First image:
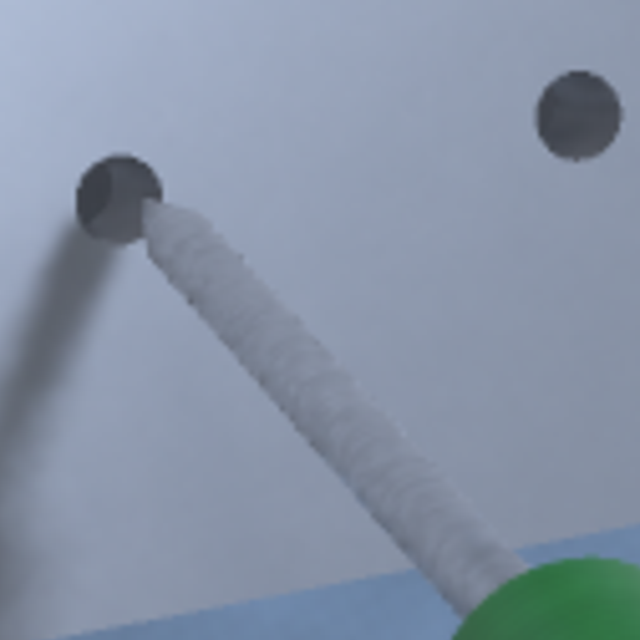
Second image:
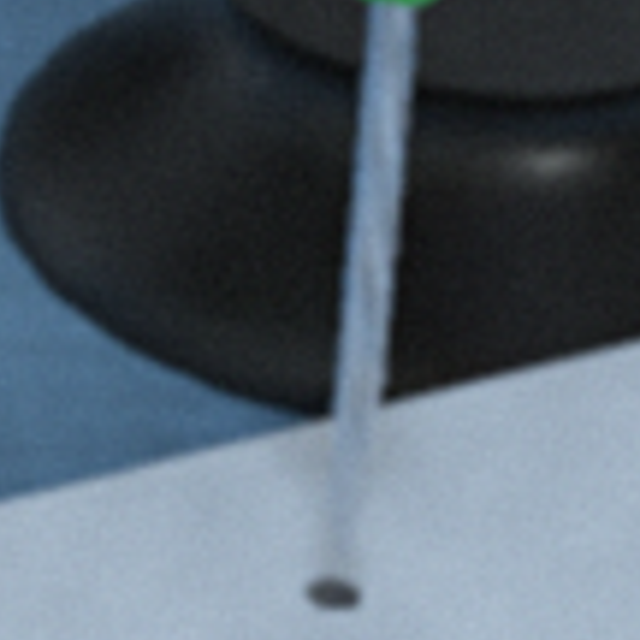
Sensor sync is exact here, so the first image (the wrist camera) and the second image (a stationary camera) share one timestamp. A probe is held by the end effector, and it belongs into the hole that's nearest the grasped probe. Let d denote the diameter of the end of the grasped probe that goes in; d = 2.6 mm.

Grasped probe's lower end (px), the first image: (146,202)
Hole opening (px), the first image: (119,200)
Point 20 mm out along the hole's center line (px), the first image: (357,275)
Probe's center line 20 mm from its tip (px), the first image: (341,422)
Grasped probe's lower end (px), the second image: (342,559)
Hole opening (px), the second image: (333,594)
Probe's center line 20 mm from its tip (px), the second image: (371,247)
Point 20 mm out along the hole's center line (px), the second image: (376,320)
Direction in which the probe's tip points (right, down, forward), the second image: [-0.05, 0.94, 0.33]
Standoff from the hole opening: 2.8 mm
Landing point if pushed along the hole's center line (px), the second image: (337,597)
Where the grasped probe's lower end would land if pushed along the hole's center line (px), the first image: (116,193)
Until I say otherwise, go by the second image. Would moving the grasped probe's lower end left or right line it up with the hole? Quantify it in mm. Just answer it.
Left, 0.2 mm
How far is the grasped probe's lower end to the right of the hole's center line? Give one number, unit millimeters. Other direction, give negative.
0.2
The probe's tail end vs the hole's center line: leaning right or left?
Left
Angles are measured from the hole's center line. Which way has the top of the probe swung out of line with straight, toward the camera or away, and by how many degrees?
Away from the camera, 14.5°
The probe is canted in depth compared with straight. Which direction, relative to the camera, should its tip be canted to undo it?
Away from the camera
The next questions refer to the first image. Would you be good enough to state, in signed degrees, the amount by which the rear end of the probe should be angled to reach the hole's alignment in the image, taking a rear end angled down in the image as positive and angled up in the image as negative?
-14.9°
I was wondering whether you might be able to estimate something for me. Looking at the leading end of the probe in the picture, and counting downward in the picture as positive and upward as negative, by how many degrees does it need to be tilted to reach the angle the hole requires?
+14.9°
